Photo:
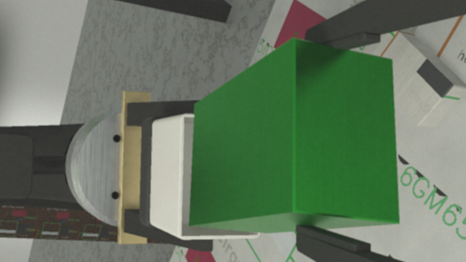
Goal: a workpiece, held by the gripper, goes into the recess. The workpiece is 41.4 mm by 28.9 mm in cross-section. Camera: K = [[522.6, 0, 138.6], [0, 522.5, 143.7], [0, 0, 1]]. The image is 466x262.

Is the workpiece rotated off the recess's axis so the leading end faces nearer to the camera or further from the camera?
nearer
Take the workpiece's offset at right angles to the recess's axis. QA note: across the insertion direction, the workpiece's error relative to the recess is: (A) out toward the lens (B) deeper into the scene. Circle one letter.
A
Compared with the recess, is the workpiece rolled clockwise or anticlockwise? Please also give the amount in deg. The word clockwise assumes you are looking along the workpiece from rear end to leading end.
6° clockwise
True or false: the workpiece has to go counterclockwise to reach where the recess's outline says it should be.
True.
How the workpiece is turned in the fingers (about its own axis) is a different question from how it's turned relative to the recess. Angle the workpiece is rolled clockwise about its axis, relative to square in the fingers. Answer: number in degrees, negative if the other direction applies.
6
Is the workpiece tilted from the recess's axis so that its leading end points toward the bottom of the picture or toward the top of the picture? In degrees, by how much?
11° down
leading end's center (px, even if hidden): [230, 168]
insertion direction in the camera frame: [-0.26, 0.02, 0.97]
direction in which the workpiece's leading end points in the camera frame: [-0.30, 0.20, 0.93]
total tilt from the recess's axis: 11°
